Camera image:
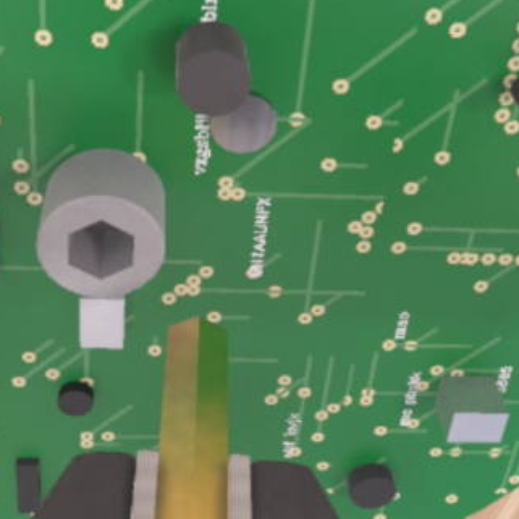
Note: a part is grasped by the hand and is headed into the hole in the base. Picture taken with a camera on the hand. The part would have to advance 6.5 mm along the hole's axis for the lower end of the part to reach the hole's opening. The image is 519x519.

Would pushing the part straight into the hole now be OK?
No. Tilt the part's tail end 3 degrees right, pivoting on its tip. Shift the part 1.0 cm left and 0.6 cm toward the camera. Then slide it straight in.
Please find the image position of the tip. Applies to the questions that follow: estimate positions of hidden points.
[197, 338]
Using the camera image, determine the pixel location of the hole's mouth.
[100, 250]
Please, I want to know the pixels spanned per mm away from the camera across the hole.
7.6
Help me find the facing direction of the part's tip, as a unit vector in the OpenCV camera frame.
[0.00, -0.52, 0.85]
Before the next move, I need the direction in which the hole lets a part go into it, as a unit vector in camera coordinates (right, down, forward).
[-0.06, -0.51, 0.86]
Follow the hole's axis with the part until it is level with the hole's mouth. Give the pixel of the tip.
[195, 296]
